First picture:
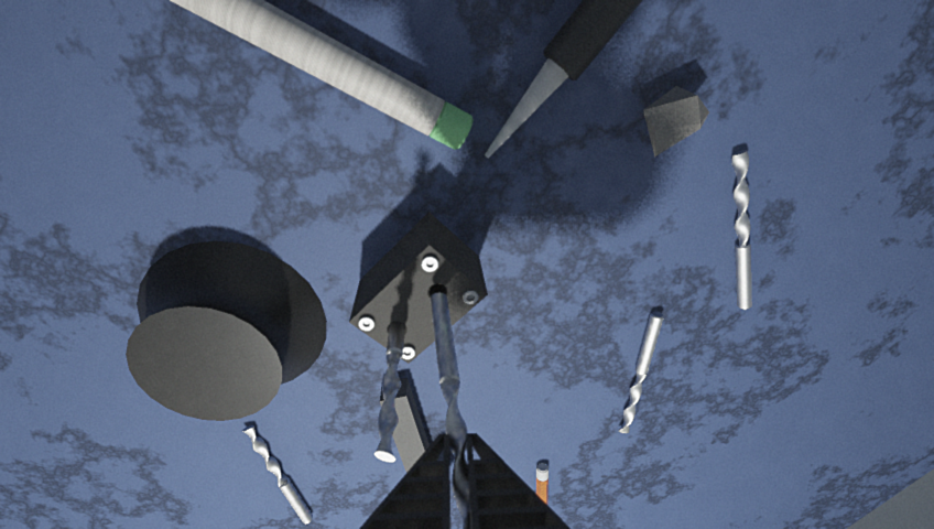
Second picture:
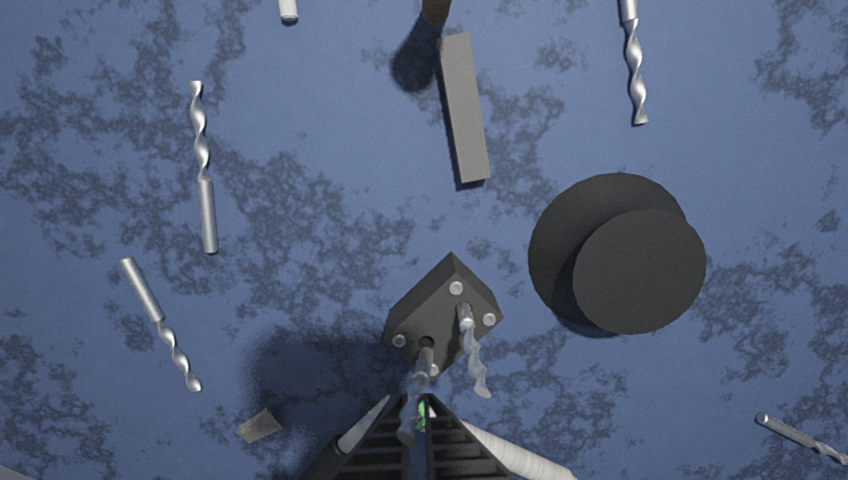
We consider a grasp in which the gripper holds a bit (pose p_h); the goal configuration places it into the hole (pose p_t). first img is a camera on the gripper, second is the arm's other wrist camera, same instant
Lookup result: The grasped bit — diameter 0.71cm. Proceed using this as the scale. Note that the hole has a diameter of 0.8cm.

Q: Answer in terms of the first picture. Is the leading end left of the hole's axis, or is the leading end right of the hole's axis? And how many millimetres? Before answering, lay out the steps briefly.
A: Leading end at [438, 297], hole at [437, 292]
Gap along the axis ≈ 7.1 mm
Pushed straight in, it lands at [438, 288]
Its miss has a component of 0.3 px right
Scale that way ≈ 2.35 px/mm
Offset = 0.3 / 2.35 = 0.1 mm
Answer: Right, 0.1 mm
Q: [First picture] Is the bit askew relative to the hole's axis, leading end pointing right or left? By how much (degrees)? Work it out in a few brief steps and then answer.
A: Leading end at [438, 297]
50 mm back along its center line: [453, 407]
If it were straight, that would be at [442, 381]
The difference has a component of 10.3 px right
At about 3.08 px/mm, that's 10.3 / 3.08 = 3.3 mm
Its back end leans asin(3.3 / 50) = 4° that way, so its leading end points left
Answer: Left, 4 deg
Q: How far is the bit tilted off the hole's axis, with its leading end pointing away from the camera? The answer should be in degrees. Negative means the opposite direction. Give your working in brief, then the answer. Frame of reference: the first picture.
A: Leading end at [438, 297]
50 mm back along its center line: [453, 407]
If it were straight, that would be at [442, 381]
The difference has a component of 30.3 px farther from the camera
At about 2.31 px/mm, that's 30.3 / 2.31 = 13.1 mm
Its back end leans asin(13.1 / 50) = 15° that way, so its leading end points closer to the camera
Answer: -15
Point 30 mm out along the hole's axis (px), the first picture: [439, 334]
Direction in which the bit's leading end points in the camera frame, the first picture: [-0.14, -0.68, 0.72]
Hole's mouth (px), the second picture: [426, 343]
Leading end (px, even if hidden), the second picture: [426, 353]
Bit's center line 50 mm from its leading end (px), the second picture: [418, 389]
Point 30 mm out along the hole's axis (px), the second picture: [427, 377]
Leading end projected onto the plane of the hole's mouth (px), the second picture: [426, 346]
